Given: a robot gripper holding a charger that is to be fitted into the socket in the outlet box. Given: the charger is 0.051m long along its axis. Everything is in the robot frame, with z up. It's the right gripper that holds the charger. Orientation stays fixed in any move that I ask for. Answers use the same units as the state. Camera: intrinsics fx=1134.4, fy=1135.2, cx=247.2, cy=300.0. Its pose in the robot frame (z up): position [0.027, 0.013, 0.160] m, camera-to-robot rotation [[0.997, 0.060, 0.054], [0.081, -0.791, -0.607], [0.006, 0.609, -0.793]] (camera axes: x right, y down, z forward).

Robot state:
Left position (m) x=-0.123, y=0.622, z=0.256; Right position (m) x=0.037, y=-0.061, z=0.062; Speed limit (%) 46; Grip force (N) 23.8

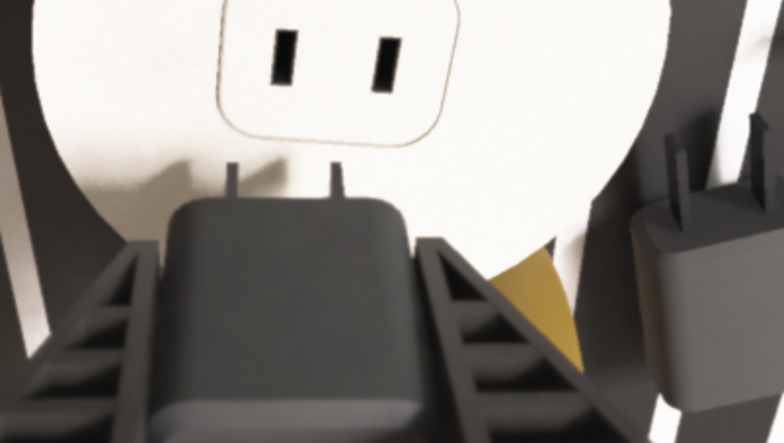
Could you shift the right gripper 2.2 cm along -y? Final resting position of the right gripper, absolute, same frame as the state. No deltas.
x=0.037, y=-0.083, z=0.062

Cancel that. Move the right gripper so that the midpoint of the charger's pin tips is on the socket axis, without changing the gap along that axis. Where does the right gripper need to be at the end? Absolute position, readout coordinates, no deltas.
x=0.042, y=-0.048, z=0.062
